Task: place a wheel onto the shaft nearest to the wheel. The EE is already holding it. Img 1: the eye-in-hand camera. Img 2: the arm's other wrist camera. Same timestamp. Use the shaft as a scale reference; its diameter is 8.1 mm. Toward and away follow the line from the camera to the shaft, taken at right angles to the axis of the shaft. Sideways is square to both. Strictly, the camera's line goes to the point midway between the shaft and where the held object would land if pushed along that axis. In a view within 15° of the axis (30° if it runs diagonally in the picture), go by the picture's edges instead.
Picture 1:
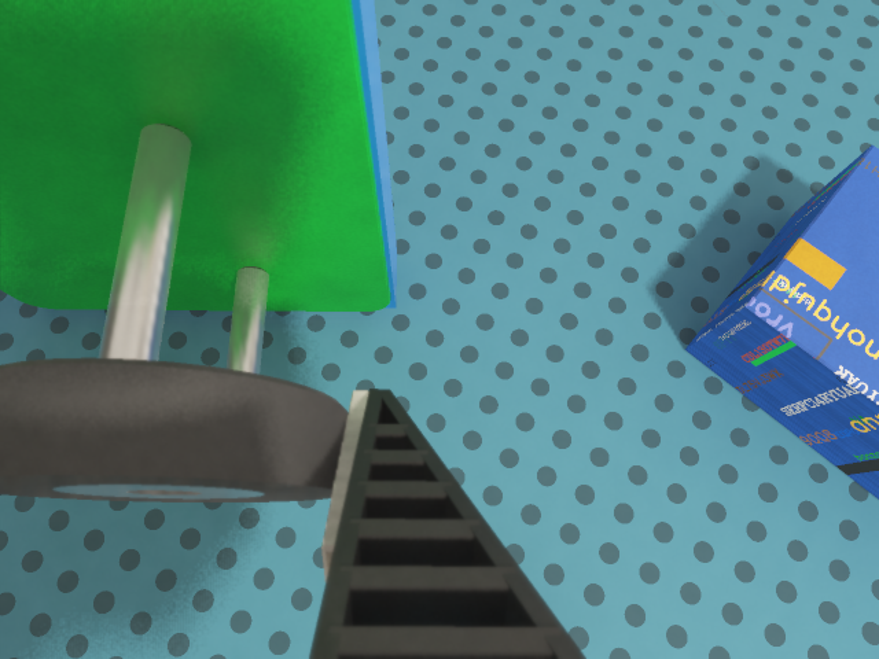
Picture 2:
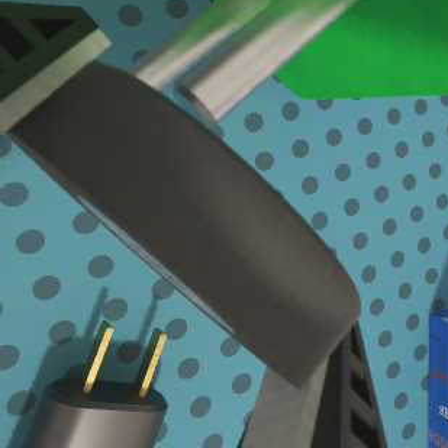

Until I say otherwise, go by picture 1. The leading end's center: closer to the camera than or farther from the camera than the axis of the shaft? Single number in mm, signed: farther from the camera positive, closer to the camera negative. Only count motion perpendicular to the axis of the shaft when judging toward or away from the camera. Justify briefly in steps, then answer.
Picture 1: leading end at x=176, y=405, shaft at x=125, y=378
Picture 2: leading end at x=228, y=197, shaft at x=189, y=108
Let g be the gap along the axis, d the offset away from picture 1's camera, and s the offset to the right in picture 1
s ≈ 7.2 mm
In picture 1 it looks 2.9 mm out along the axis: 0.97 g + 0.23 d - 0.01 s = 2.9
In picture 2 it looks 11.9 mm across the axis (down is positive): -0.59 d + 0.81 s = 11.9
Solving: g = 5.5 mm, d = -10.3 mm
Answer: -10.3
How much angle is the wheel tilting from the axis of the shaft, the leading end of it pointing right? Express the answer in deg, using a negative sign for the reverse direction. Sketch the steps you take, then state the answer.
Leading end at x=176, y=405
10 mm back along its center line: x=166, y=479
If it were straight, that would be at x=166, y=479
The difference has a component of 0.4 px right
At about 8.15 px/mm, that's 0.4 / 8.15 = 0.0 mm
Its back end leans asin(0.0 / 10) = 0° that way
Answer: 0
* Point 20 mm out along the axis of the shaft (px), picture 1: x=101, y=515
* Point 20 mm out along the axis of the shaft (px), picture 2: x=61, y=216
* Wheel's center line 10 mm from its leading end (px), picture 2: x=168, y=255
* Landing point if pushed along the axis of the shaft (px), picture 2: x=258, y=168
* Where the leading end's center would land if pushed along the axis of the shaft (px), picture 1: x=182, y=367
